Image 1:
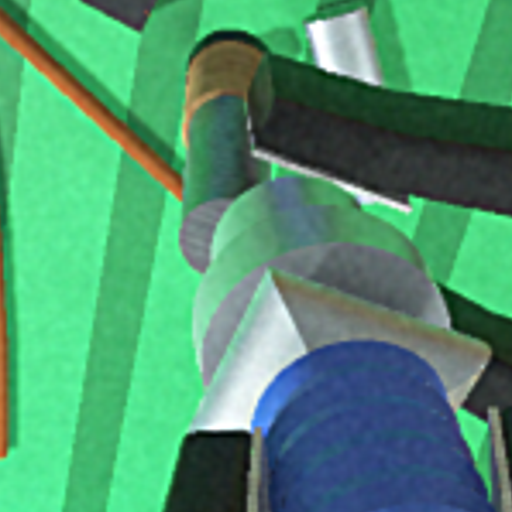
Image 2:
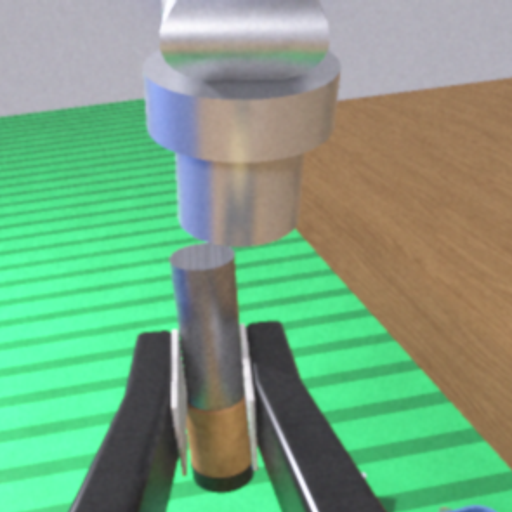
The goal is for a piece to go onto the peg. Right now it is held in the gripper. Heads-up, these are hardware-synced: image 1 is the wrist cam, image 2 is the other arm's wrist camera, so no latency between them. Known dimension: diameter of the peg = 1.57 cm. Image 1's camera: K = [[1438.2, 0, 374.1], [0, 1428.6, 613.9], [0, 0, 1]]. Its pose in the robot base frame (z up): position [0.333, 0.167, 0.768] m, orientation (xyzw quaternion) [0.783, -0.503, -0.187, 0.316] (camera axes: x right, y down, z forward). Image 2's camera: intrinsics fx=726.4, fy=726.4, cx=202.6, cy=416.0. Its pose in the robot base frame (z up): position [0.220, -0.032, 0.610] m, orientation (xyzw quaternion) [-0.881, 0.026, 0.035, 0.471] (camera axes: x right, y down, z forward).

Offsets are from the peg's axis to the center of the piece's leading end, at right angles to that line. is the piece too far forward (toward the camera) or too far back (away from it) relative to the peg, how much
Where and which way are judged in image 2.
too far forward, 8.3 mm
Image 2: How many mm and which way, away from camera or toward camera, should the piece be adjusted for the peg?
8.3 mm away from the camera.
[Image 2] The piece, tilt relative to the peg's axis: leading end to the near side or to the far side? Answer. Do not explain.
Far side
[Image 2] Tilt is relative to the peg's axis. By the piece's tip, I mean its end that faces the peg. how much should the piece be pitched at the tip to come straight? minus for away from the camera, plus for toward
+7.6°
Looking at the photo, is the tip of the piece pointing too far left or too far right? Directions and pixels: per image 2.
It's pointing too far left.
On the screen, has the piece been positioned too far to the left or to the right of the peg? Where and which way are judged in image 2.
It has been positioned too far to the right.
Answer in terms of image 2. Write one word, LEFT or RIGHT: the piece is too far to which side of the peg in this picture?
RIGHT
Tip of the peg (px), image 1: (225, 241)
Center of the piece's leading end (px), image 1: (292, 251)
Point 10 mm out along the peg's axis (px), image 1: (224, 272)
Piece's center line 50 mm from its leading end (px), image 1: (352, 430)
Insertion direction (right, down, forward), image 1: [-0.05, -0.70, 0.72]
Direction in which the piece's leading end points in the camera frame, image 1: [-0.20, -0.68, 0.71]
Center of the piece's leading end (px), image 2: (238, 216)
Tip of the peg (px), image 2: (201, 256)
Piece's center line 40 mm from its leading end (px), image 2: (242, 14)
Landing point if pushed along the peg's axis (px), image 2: (242, 267)
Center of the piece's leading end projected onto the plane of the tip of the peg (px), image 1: (291, 214)
